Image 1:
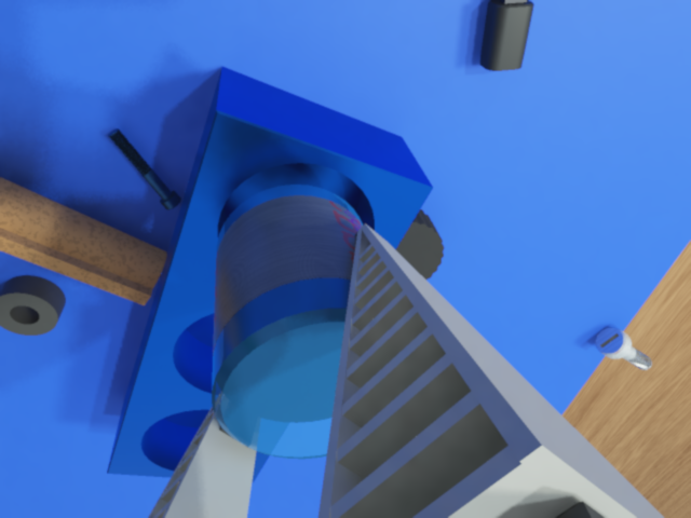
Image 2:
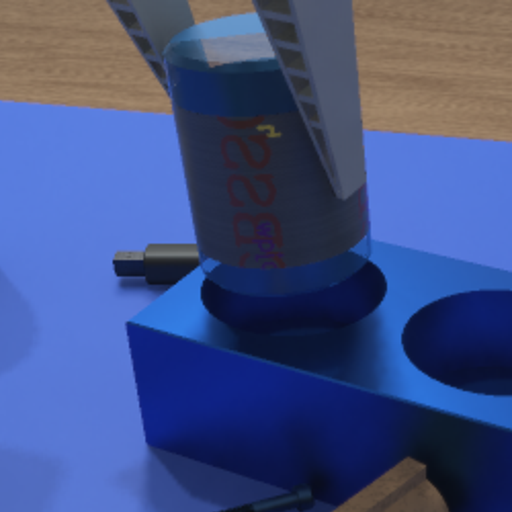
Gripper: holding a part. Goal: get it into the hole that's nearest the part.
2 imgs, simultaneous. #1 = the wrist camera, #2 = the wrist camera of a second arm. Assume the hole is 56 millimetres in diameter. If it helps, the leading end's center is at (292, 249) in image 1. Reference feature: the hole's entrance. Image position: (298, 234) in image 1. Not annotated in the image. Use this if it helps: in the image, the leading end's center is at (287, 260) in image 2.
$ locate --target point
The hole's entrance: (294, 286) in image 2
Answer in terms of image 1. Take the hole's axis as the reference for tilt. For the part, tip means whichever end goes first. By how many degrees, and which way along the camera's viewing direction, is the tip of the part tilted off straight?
4° away from the camera

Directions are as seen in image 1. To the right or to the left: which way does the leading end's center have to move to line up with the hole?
right

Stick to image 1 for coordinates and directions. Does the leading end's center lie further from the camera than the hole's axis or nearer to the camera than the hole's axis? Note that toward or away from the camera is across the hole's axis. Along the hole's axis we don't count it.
nearer

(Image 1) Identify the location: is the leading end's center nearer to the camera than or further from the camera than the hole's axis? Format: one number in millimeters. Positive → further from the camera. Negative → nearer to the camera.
-1

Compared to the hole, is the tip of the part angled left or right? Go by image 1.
Left.

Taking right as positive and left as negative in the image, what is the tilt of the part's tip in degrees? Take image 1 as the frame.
-2°

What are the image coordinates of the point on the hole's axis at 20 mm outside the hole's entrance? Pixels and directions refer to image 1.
(303, 269)

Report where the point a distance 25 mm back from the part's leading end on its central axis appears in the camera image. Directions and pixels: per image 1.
(302, 294)

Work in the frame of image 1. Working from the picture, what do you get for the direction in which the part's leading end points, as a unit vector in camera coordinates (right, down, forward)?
[-0.20, -0.55, 0.81]

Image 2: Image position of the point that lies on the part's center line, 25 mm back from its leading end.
(276, 178)

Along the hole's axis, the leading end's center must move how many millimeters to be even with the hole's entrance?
10 mm

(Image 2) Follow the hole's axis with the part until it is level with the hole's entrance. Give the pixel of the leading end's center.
(289, 291)

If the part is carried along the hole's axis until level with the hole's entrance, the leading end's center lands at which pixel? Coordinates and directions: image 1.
(290, 232)
